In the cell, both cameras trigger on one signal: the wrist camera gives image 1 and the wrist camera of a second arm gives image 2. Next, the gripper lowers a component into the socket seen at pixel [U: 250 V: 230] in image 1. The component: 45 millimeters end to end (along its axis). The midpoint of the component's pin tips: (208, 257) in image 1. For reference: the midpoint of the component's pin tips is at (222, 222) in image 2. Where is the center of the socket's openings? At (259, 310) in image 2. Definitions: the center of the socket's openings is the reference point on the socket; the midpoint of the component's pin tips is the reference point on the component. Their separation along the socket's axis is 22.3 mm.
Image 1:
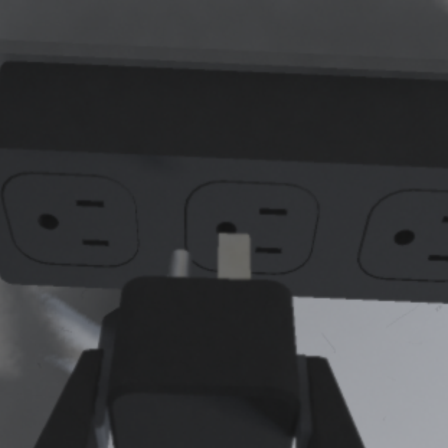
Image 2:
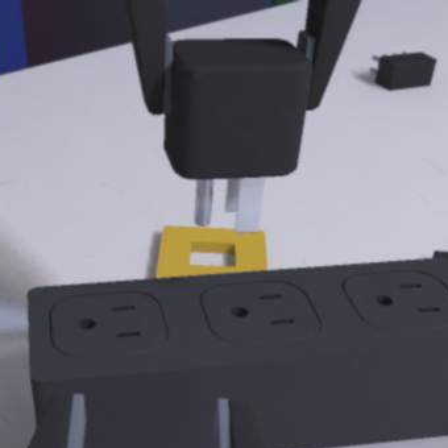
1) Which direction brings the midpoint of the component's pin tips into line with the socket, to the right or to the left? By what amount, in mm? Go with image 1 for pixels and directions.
9.4 mm right

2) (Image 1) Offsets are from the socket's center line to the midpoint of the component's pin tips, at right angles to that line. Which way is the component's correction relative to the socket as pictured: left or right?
Right

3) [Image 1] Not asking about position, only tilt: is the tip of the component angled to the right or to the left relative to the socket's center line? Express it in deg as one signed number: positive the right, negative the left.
-1

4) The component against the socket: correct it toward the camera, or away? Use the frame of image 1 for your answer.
away

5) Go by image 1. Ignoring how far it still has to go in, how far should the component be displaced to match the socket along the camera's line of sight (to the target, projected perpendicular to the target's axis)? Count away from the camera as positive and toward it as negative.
+12.3 mm

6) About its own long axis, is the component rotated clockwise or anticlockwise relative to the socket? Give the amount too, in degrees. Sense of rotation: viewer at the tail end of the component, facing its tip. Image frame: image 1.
0°

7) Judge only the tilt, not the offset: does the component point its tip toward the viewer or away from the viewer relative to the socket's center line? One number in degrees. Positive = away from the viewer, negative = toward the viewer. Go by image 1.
1

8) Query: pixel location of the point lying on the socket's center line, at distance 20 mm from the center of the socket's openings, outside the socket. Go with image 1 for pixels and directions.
(250, 290)

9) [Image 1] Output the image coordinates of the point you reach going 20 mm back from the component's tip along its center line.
(206, 327)

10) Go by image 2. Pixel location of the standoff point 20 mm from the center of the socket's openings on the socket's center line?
(267, 249)

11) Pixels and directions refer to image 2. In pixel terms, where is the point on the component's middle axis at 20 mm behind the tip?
(229, 152)

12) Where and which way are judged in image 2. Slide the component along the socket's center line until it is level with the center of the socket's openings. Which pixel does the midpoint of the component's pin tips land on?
(217, 290)

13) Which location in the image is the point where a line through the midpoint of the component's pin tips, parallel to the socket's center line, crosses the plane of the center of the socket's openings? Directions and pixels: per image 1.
(212, 190)
